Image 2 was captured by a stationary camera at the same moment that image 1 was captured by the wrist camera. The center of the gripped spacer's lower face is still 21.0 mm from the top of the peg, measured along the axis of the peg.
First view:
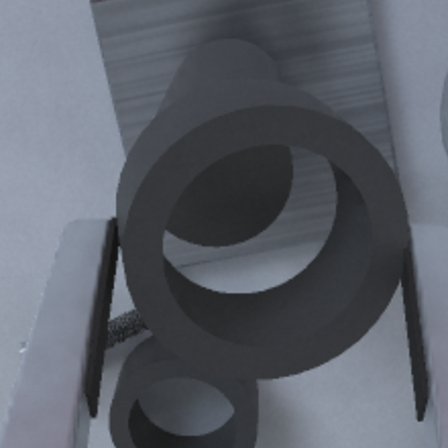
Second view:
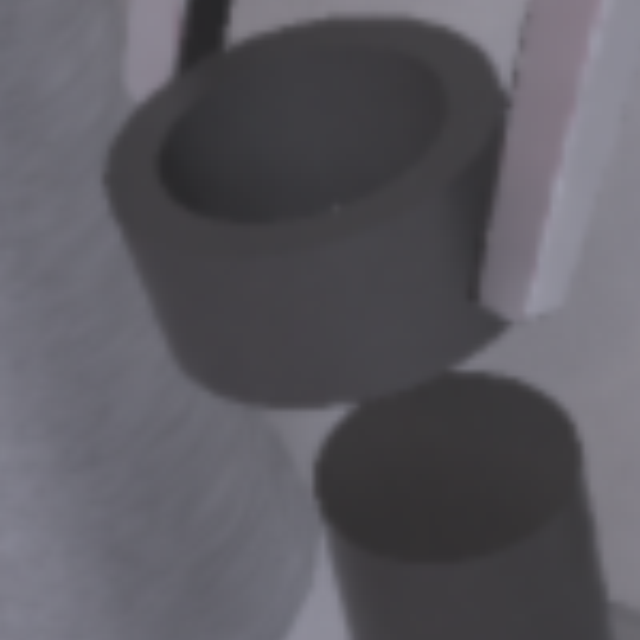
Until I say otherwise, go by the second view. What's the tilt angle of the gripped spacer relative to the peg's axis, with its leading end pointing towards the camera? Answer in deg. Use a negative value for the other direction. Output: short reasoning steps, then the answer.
Leading end at [359, 285]
10 mm back along its center line: [326, 195]
If it were straight, that would be at [341, 203]
The difference has a component of 11.9 px farther from the camera
At about 7.99 px/mm, that's 11.9 / 7.99 = 1.5 mm
Its rear end leans asin(1.5 / 10) = 9° that way, so its leading end points closer to the camera
=> 9

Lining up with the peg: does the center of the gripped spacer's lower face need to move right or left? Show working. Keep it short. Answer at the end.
Leading end at [359, 285], peg at [447, 465]
Gap along the axis ≈ 21.0 mm
Pushed straight on, it lands at [396, 450]
Its miss has a component of 47.5 px left
Scale that way ≈ 11.41 px/mm
Offset = 47.5 / 11.41 = 4.2 mm
=> right

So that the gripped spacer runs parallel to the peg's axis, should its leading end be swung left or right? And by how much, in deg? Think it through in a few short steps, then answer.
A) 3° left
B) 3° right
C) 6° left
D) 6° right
Leading end at [359, 285]
10 mm back along its center line: [326, 195]
If it were straight, that would be at [341, 203]
The difference has a component of 13.3 px left
At about 12.03 px/mm, that's 13.3 / 12.03 = 1.1 mm
Its rear end leans asin(1.1 / 10) = 6° that way, so its leading end points right
=> C

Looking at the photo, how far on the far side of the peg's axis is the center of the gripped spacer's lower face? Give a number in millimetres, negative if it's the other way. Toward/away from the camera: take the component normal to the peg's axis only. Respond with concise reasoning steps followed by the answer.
The second view: leading end at [359, 285], peg at [447, 465]
The first view: leading end at [245, 205], peg at [214, 172]
Let g be the gap along the axis, d the offset away from the second view's camera, and s the offset to the right in the second view
s ≈ -4.2 mm
In the second view it looks 16.8 mm out along the axis: 0.69 g + 0.72 d = 16.8
In the first view it looks 4.7 mm across the axis (right is positive): 0.89 d - 0.46 s = 4.7
Solving: g = 21.1 mm, d = 3.1 mm
=> 3.1
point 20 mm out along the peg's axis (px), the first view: [207, 213]
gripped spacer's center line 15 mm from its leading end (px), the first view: [266, 244]
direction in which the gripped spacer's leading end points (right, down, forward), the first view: [-0.25, -0.37, 0.90]
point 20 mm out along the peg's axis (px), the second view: [415, 309]
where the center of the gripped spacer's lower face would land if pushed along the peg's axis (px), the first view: [247, 164]
